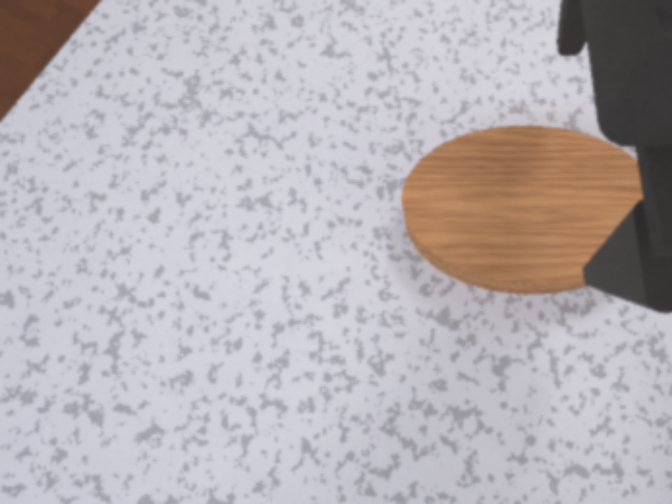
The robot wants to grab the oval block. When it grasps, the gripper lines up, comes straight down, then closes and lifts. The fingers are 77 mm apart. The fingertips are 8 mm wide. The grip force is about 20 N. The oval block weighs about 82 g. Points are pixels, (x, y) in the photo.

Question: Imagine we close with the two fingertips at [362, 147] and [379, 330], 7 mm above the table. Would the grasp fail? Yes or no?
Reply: Yes
